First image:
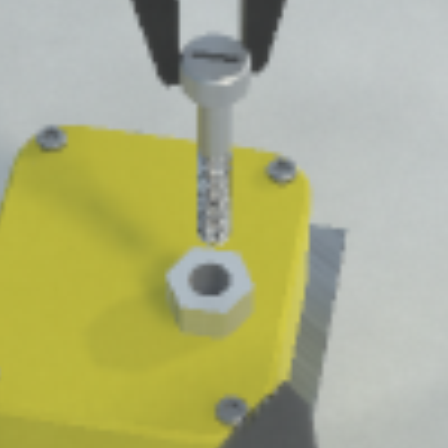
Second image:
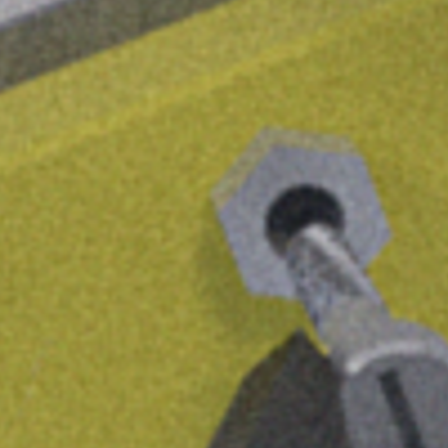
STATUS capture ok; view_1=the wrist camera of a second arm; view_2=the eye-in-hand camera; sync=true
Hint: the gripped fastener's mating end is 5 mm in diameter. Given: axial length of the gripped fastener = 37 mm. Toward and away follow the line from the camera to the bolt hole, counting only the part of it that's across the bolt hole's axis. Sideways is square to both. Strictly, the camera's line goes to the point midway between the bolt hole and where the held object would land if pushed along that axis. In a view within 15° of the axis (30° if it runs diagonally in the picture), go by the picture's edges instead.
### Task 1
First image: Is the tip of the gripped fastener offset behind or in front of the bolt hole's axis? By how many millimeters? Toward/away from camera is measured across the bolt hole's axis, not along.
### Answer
behind, 0.3 mm

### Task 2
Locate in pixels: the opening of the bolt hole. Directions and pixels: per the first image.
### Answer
[209, 279]

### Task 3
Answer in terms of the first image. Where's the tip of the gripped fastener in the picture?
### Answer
[214, 233]

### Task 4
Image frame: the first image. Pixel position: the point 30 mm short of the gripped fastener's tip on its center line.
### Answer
[214, 92]

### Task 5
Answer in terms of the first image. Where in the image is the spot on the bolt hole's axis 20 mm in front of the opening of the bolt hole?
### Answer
[210, 193]

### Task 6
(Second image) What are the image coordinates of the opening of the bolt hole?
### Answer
[305, 224]

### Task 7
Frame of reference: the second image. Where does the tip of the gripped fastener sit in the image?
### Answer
[318, 256]

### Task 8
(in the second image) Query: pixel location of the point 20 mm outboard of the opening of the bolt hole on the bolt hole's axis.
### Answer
[343, 296]

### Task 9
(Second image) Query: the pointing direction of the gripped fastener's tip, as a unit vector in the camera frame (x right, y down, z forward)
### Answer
[-0.07, -0.27, 0.96]

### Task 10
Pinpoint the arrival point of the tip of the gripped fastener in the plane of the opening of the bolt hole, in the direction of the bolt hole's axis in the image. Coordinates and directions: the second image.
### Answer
[298, 220]

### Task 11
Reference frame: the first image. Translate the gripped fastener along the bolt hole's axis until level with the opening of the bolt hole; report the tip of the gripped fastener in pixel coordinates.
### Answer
[213, 278]

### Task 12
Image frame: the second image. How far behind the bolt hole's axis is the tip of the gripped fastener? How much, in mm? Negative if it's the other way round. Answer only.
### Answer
-0.6
